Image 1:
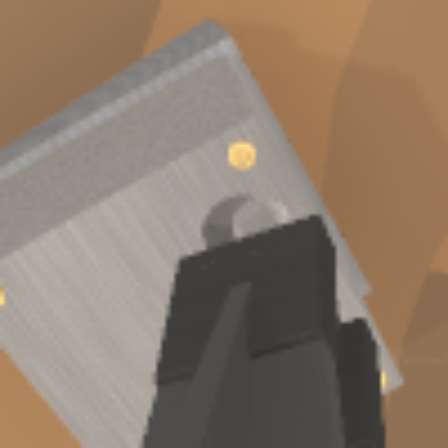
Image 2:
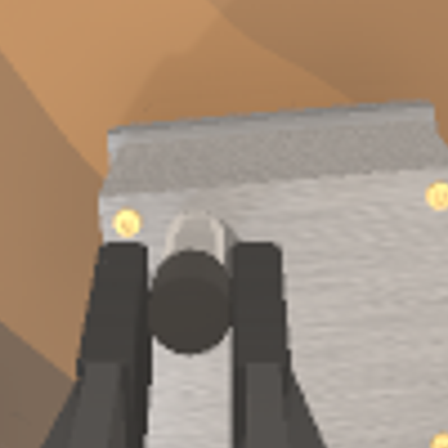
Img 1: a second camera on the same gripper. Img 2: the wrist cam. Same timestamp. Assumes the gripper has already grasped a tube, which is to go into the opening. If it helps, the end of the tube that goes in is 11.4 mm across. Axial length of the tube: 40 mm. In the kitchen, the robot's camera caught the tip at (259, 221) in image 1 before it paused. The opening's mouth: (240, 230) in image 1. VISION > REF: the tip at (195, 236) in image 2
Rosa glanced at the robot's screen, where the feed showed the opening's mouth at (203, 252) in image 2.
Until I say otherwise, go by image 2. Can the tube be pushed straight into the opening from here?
No. Move the tube 1.8 mm right and 4.3 mm to the far side. Then guide it straight in.
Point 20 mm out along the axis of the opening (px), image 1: (255, 278)
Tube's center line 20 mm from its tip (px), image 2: (192, 272)
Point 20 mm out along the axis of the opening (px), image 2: (201, 289)
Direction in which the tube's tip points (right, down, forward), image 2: [0.00, -0.31, 0.95]
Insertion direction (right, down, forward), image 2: [0.00, -0.31, 0.95]
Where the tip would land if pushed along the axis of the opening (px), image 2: (196, 231)
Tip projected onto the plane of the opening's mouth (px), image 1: (257, 215)
